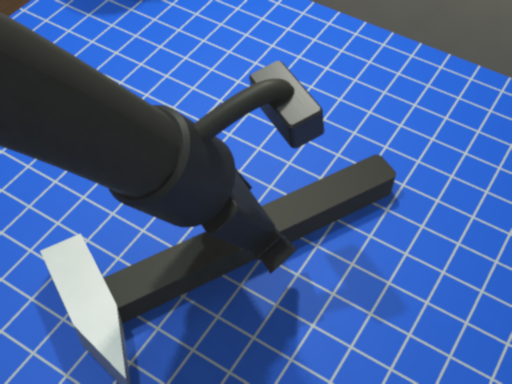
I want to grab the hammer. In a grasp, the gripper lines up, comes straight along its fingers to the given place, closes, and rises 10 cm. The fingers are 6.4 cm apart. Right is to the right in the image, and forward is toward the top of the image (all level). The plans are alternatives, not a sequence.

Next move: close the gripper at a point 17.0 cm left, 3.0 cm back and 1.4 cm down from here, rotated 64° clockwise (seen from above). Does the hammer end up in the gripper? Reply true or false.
false

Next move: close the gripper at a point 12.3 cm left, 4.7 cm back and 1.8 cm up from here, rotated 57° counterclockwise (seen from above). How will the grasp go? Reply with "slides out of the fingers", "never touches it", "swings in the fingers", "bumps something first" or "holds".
never touches it

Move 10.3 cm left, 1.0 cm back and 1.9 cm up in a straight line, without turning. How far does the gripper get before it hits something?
All the way

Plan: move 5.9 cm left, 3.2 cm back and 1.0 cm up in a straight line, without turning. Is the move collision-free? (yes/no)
yes

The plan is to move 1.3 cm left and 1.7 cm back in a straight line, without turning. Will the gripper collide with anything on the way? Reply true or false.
false
